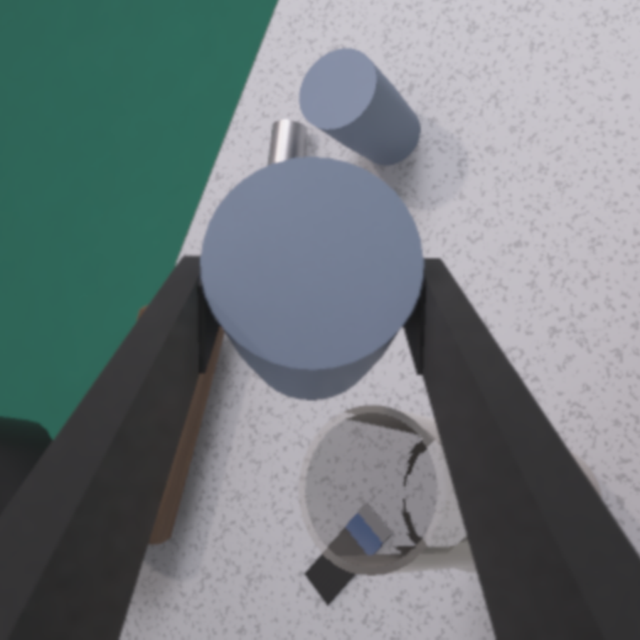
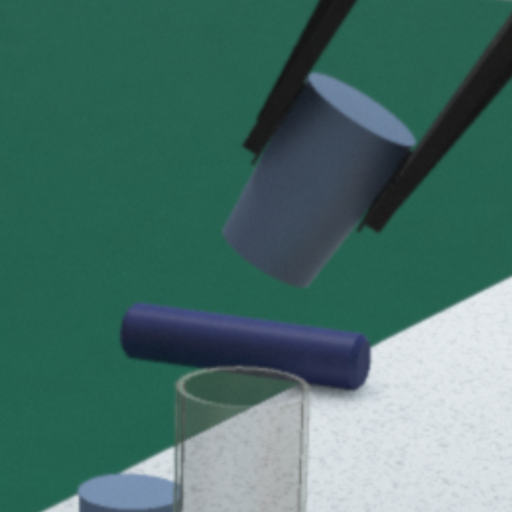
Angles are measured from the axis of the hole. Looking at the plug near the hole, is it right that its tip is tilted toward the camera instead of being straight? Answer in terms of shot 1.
No

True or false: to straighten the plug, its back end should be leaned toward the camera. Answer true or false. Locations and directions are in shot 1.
false

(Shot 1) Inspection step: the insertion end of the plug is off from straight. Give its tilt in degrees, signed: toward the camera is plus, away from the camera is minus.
-29°

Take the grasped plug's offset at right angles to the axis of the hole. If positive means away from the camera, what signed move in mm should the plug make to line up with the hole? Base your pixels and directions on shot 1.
-4.8 mm

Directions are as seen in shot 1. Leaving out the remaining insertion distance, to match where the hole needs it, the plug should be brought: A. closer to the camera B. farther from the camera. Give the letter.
A

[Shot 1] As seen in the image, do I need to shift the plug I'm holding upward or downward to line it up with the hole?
downward

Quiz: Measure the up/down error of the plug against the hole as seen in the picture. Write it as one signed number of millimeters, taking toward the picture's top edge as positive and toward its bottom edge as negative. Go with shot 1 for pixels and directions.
+23.1 mm

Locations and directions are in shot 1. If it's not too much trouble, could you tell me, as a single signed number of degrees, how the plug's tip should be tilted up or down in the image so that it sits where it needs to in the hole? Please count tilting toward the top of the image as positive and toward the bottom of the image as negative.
+8°

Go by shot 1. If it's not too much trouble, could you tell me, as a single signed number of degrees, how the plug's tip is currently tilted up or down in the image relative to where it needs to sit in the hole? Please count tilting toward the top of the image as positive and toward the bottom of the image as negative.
-8°
